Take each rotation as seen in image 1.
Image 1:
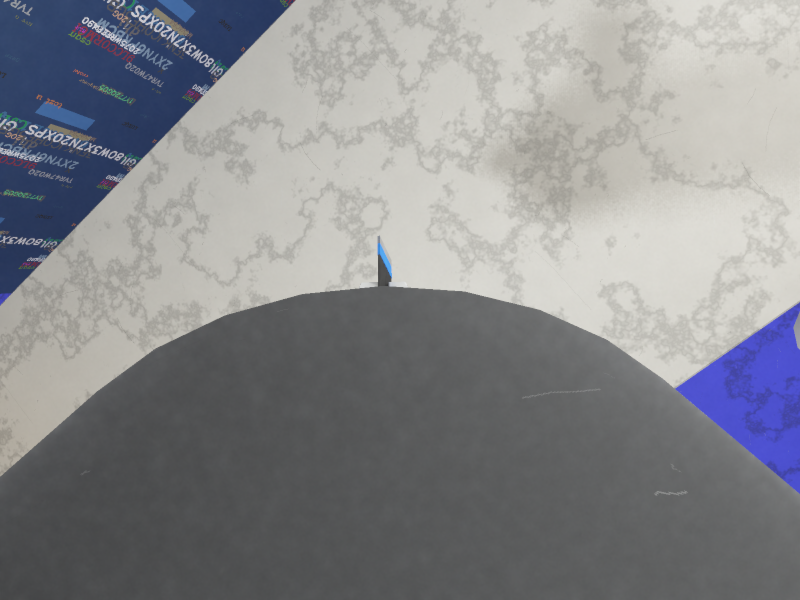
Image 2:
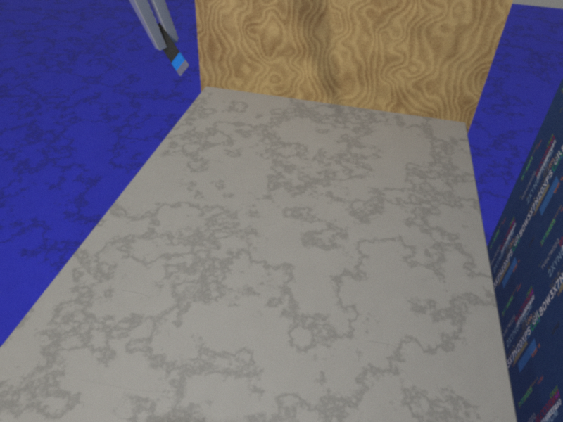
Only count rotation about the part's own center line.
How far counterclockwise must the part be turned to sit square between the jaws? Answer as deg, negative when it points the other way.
-19
